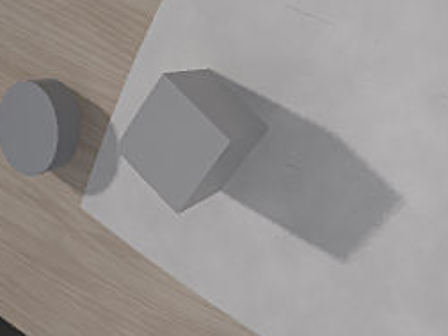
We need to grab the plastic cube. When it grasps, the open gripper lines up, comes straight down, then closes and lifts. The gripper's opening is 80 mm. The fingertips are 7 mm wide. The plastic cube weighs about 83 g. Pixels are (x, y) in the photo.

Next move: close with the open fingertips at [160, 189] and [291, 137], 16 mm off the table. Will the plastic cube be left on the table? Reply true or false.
true
